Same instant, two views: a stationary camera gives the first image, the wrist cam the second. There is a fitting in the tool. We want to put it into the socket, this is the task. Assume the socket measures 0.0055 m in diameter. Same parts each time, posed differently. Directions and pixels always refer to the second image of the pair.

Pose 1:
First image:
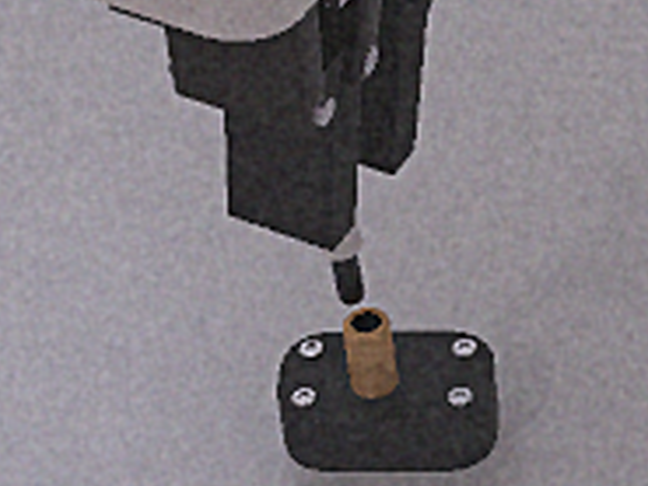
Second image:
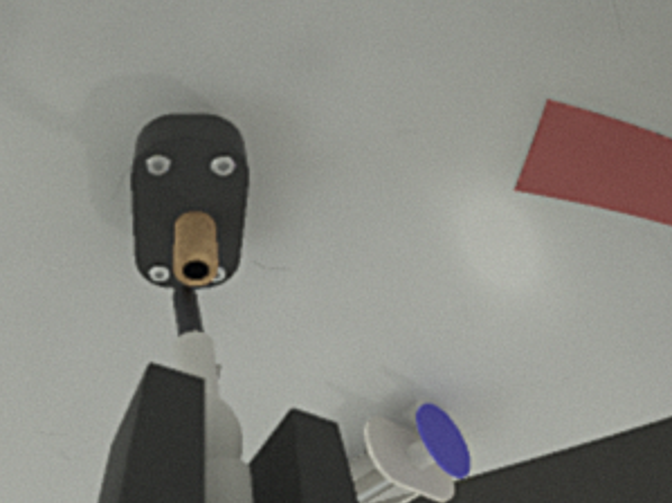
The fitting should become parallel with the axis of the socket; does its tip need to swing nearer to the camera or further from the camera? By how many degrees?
further, 2°
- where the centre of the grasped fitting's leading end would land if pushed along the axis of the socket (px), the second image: x=184, y=279

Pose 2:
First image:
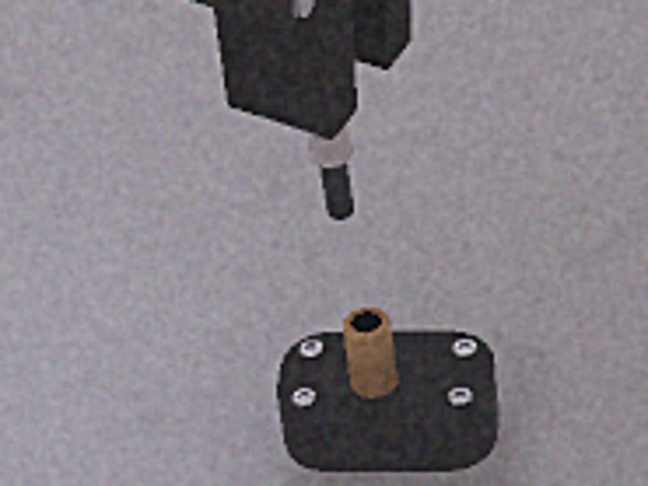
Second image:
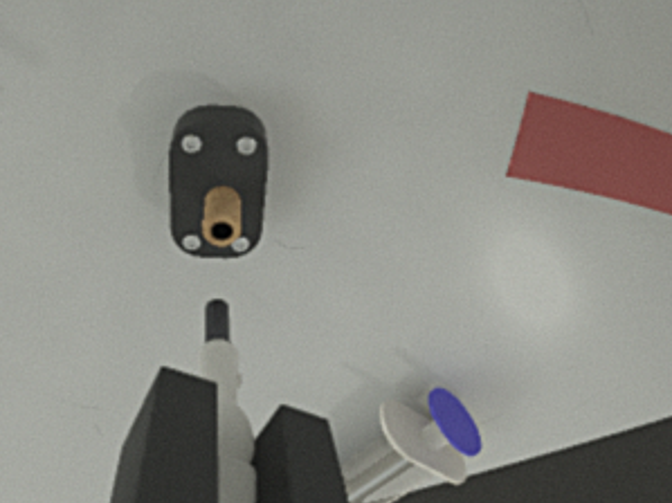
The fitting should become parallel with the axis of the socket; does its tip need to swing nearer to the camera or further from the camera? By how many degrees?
further, 1°
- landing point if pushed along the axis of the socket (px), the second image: x=219, y=238

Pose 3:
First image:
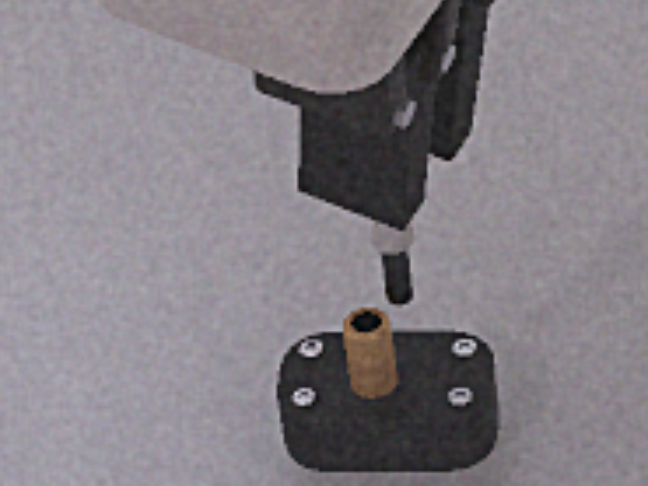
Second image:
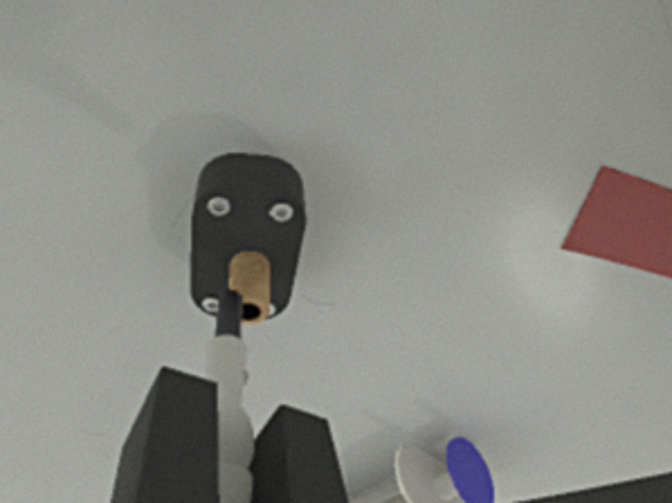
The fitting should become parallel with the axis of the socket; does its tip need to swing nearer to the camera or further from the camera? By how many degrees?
0°
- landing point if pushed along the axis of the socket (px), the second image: x=231, y=288

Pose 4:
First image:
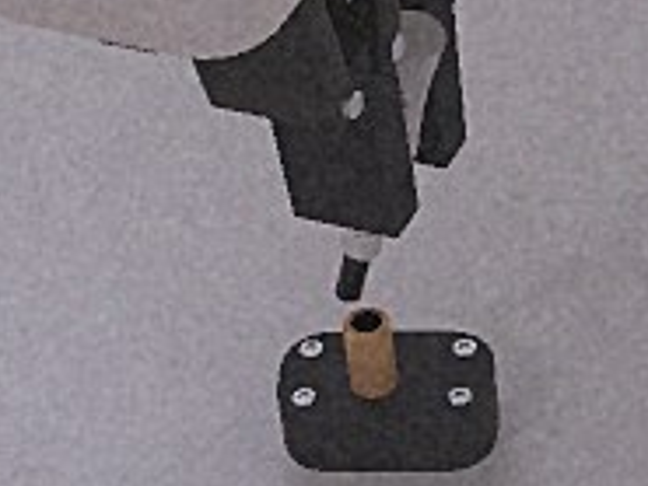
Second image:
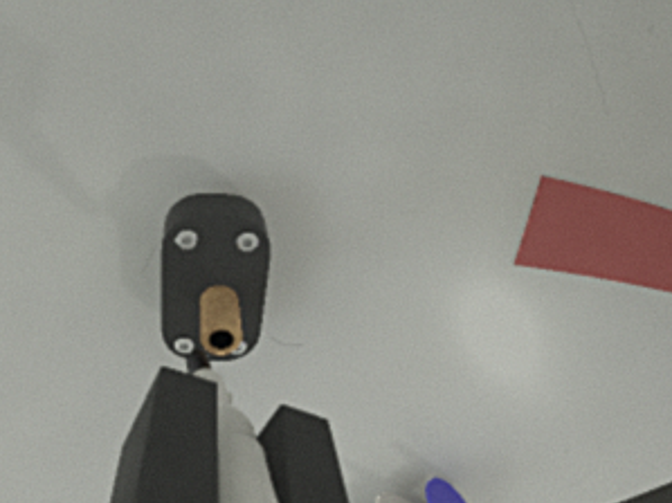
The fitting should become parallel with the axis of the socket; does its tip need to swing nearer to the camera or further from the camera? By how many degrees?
nearer, 15°
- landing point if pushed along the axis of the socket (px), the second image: x=196, y=352

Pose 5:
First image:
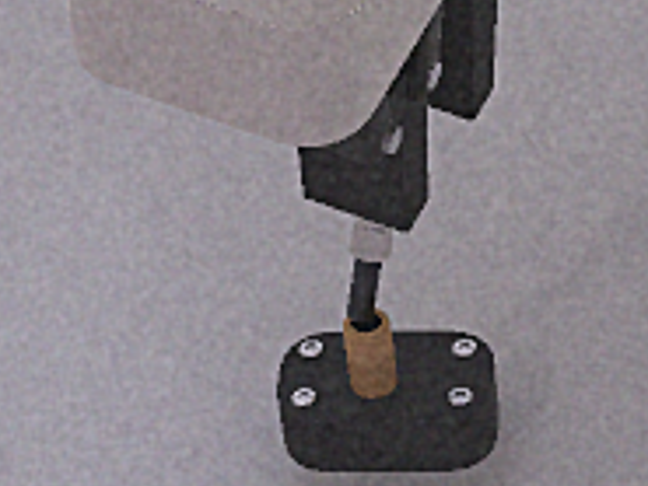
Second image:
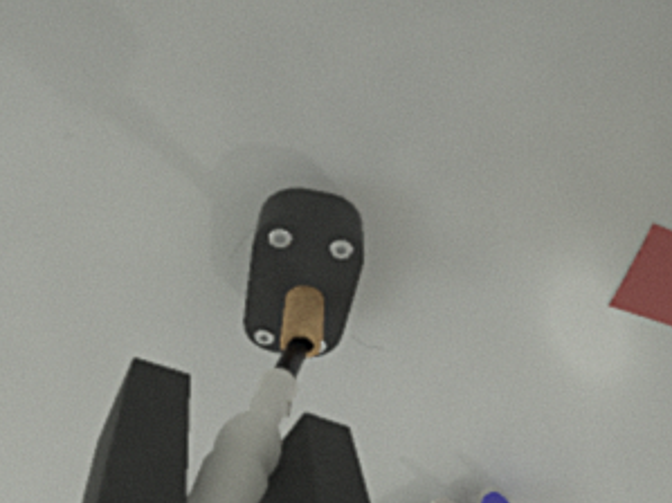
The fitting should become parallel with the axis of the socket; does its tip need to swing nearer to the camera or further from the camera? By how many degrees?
nearer, 13°
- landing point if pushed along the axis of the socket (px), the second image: x=296, y=348

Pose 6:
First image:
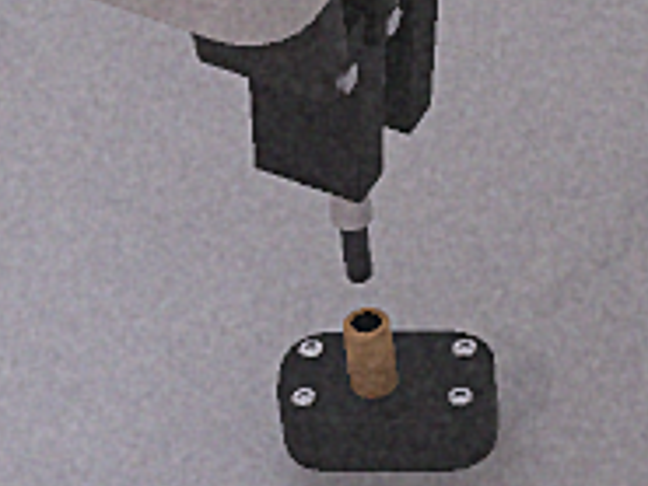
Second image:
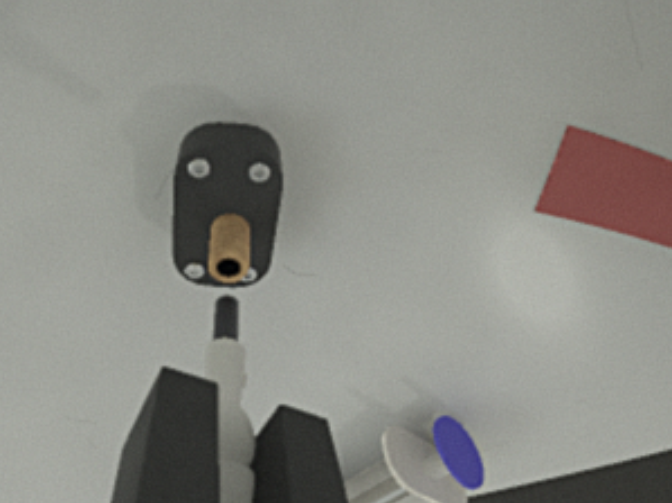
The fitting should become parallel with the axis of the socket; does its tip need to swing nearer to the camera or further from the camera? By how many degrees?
0°
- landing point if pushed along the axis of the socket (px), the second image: x=228, y=267
